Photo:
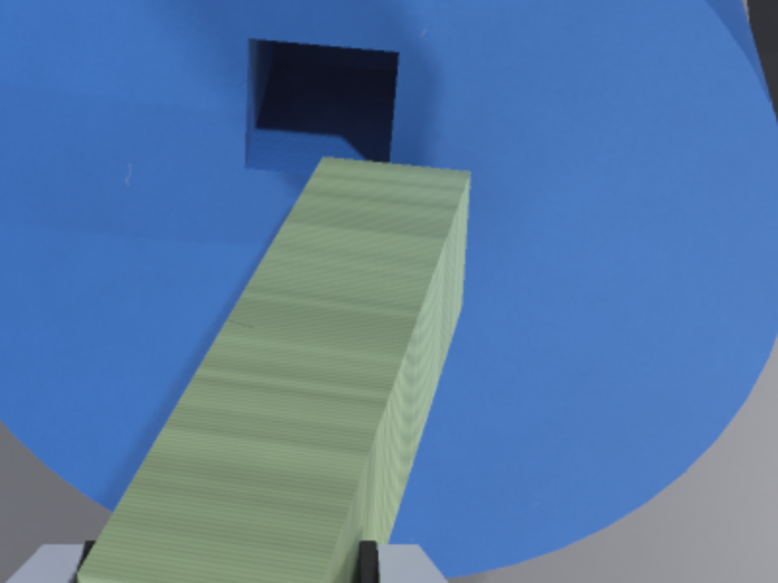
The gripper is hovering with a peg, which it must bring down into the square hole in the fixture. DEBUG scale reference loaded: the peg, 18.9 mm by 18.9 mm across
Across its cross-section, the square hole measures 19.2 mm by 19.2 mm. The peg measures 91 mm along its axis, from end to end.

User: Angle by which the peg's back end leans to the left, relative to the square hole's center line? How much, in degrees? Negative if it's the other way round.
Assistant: 8
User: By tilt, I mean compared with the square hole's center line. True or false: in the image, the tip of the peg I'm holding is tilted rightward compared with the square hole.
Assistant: True
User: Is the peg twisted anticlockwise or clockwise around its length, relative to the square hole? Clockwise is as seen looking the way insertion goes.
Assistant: Anticlockwise
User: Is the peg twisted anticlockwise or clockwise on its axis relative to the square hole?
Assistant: Anticlockwise
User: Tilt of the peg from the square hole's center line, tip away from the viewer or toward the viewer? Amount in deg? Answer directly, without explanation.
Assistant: 7° away
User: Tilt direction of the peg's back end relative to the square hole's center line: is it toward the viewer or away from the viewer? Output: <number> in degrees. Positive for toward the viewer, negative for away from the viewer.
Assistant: 7
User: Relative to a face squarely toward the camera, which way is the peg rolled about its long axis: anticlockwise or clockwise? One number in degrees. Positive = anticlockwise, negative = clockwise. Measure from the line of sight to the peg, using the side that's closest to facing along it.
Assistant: 19
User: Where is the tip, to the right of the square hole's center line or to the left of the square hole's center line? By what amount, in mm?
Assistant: 11.9 mm right
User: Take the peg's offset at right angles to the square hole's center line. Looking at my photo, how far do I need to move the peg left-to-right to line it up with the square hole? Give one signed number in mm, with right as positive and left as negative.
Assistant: -11.9 mm
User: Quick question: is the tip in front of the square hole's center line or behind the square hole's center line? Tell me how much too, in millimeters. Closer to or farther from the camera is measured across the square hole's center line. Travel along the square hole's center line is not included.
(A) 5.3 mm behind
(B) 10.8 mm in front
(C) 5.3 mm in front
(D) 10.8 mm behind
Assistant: D
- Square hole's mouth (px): (319, 111)
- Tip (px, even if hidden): (394, 228)
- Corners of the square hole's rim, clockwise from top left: (248, 38), (399, 52), (387, 182), (244, 168)
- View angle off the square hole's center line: 29°
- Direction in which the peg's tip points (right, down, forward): [0.23, -0.43, 0.87]
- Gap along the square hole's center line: 8.2 mm
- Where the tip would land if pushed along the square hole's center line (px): (398, 195)
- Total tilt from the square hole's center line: 11°
